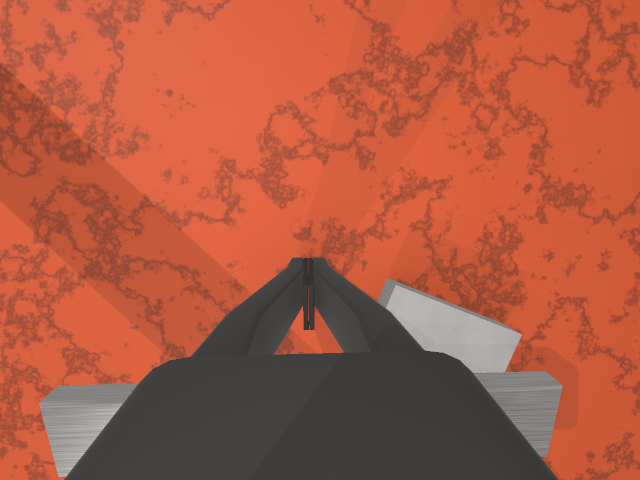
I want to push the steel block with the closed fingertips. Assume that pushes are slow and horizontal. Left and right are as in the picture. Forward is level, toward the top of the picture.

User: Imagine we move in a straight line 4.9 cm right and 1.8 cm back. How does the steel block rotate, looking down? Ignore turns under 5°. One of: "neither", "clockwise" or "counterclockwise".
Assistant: neither

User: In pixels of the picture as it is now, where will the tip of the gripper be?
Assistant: (397, 307)
